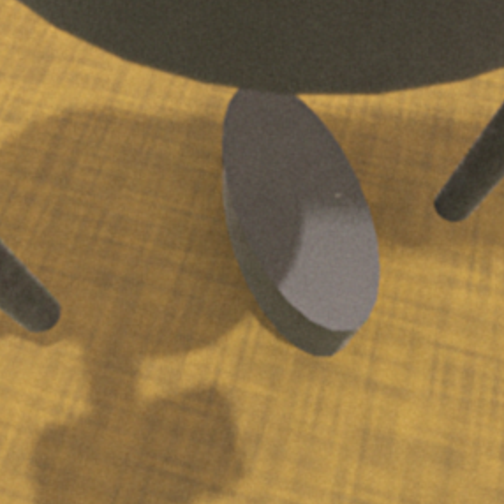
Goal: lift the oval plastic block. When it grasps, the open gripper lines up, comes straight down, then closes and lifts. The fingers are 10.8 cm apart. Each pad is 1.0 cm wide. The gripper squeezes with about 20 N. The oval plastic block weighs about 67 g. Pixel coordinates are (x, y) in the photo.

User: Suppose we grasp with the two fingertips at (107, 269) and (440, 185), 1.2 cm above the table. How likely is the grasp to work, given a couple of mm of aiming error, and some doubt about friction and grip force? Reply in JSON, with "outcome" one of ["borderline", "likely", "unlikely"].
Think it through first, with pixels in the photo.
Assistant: Way in: clear.
The fingers overlap it by 2.1 cm from their tips.
Width at the pads: 3.5 cm
Once gripped, the pads press on it head-on.
Weight: about 67 g
Center of mass: (291, 218), 0.1 cm horizontally from the middle of where it's gripped
The pads can hold that.
Answer: {"outcome": "likely"}
